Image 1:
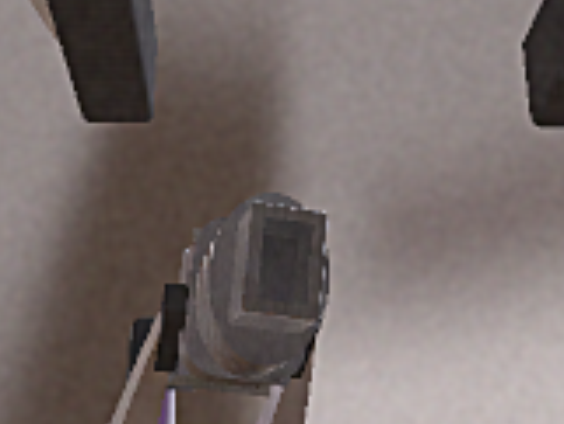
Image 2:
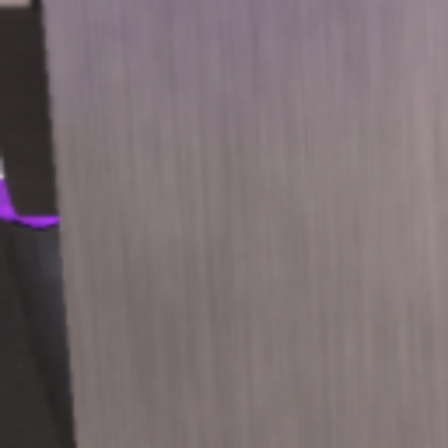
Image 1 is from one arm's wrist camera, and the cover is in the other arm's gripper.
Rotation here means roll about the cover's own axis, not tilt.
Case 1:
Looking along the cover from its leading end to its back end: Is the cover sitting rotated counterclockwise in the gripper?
No
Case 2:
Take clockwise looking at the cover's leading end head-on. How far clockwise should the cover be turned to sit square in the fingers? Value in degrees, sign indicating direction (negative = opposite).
-4
